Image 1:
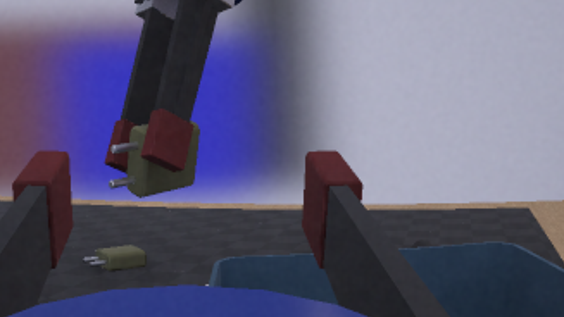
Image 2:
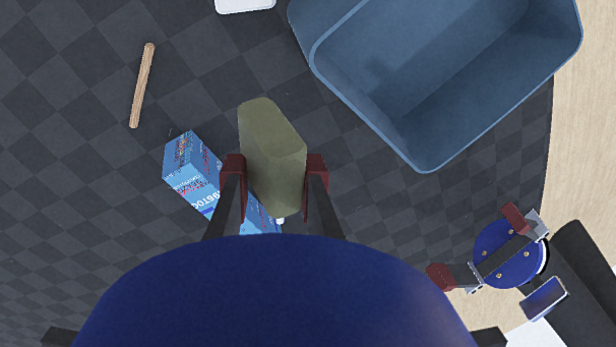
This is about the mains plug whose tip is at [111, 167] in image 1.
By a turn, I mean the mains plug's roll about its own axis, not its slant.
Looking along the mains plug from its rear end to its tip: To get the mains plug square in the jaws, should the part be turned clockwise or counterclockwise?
clockwise

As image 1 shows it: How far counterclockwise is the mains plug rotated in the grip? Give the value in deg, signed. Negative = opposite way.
-25.4

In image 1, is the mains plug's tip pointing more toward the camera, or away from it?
toward

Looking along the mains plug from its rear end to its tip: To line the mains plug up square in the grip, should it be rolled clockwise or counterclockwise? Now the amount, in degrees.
25.4 degrees clockwise
